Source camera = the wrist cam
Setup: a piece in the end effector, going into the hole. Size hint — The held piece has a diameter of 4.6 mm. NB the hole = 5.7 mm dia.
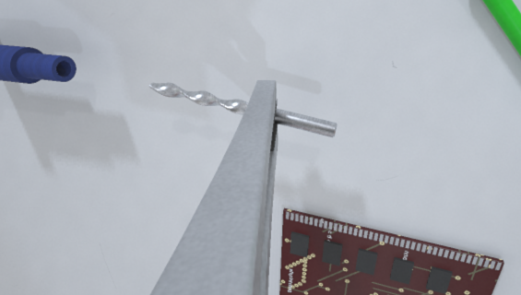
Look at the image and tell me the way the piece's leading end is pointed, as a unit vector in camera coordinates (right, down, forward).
[-0.97, -0.23, 0.10]
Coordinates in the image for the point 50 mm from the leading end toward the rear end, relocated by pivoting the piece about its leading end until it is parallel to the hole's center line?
(306, 102)
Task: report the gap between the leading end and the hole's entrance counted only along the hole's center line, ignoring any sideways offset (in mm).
41.0 mm
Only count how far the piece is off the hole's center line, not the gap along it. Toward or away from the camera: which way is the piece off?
Toward the camera
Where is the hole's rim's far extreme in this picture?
(71, 69)
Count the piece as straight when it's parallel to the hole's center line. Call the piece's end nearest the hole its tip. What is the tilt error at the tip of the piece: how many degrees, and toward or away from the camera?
7° toward the camera
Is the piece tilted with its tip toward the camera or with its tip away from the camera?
It's tilted 7° with its tip toward the camera.
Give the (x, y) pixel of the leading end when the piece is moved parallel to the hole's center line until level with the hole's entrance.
(49, 74)
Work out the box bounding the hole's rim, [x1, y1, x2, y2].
[56, 61, 71, 77]
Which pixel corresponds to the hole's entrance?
(64, 69)
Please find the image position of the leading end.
(153, 85)
